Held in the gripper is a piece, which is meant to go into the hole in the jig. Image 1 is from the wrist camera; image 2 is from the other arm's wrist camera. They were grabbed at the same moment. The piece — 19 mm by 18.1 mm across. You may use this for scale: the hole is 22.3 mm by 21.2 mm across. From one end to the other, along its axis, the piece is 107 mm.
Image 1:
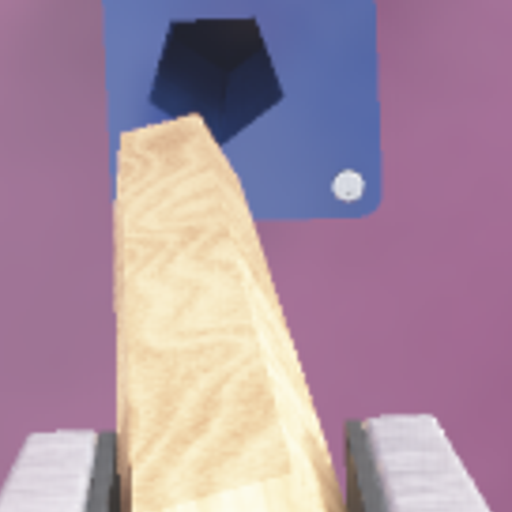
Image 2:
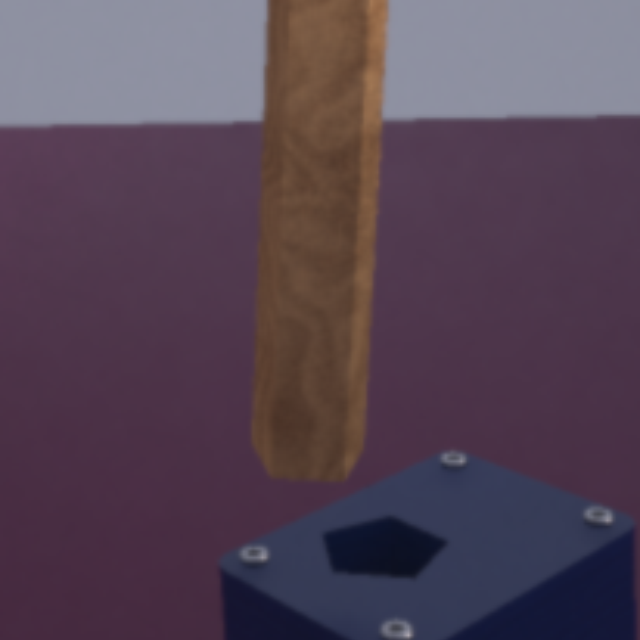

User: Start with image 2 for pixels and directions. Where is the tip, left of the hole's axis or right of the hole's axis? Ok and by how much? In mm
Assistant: Left, 11.7 mm
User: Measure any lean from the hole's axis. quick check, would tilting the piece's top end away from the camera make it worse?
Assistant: no
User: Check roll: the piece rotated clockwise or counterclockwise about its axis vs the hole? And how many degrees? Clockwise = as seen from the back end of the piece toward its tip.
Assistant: Counterclockwise, 11.1°
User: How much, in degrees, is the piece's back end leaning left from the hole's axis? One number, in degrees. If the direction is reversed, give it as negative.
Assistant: -5.4
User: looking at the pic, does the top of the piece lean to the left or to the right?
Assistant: right
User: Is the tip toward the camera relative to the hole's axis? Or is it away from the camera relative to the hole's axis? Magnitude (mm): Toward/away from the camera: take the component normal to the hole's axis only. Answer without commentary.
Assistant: Toward, 2.6 mm
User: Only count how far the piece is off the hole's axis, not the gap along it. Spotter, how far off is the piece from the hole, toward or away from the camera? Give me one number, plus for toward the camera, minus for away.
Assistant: +2.6 mm
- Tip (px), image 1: (172, 176)
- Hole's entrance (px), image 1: (215, 77)
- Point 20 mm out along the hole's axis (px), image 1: (209, 109)
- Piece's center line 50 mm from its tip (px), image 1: (192, 302)
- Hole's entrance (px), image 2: (381, 547)
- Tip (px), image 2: (307, 455)
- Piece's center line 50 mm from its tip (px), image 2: (320, 171)
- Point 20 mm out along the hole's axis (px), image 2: (376, 437)
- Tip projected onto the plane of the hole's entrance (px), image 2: (313, 556)
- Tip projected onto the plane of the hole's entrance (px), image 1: (180, 141)
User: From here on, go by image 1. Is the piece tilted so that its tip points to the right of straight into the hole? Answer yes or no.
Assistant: no
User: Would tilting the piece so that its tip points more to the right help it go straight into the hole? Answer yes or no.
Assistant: yes
